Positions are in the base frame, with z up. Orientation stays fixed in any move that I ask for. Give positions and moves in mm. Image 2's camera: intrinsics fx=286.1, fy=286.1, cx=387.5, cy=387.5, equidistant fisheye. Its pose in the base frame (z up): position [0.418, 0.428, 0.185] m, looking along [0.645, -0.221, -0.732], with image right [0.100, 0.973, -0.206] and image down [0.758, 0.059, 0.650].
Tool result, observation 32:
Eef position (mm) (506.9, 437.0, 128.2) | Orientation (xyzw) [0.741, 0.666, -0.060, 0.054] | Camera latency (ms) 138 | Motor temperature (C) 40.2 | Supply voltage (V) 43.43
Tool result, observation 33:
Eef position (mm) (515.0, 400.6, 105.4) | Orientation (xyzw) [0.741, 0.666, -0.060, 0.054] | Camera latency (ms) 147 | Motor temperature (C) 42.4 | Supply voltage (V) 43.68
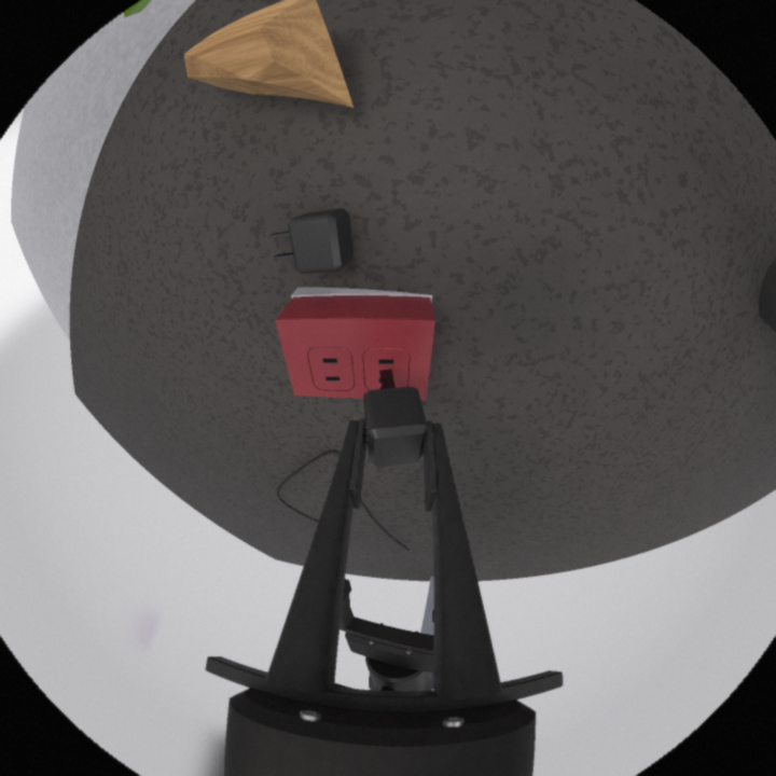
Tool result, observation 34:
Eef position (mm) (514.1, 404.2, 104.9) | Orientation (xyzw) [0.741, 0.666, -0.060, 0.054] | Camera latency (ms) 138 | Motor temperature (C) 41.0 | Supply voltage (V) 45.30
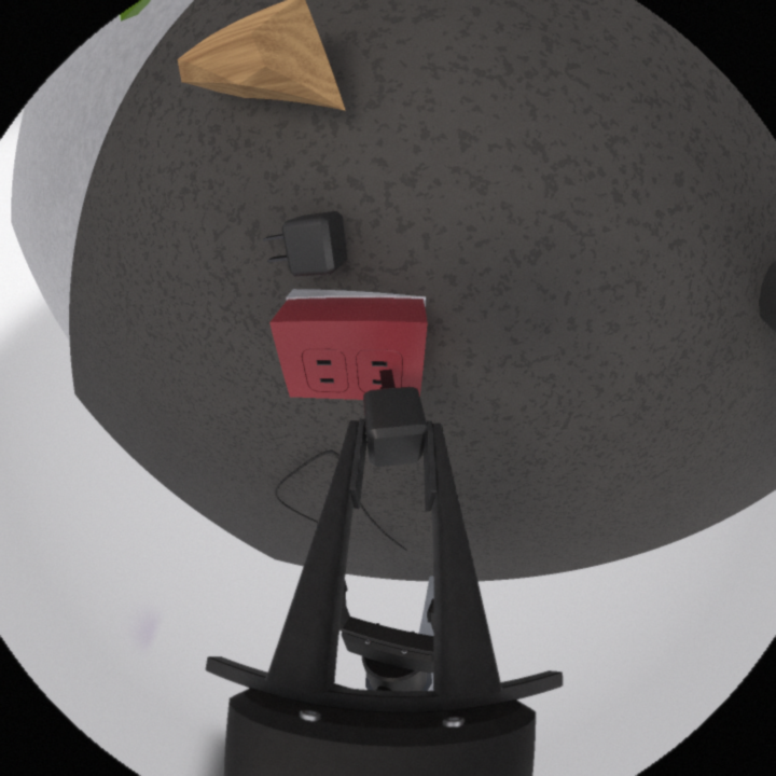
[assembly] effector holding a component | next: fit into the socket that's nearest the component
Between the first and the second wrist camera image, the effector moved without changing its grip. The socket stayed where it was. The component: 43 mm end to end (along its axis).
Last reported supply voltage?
45.30 V

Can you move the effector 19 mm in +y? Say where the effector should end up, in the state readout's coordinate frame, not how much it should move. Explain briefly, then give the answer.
Now at (514.1, 404.2, 104.9)
Move by (0.0, 19.0, 0.0)
x: 514.1 + 0.0 = 514.1
y: 404.2 + 19.0 = 423.2
z: 104.9 + 0.0 = 104.9
=> (514.1, 423.2, 104.9)
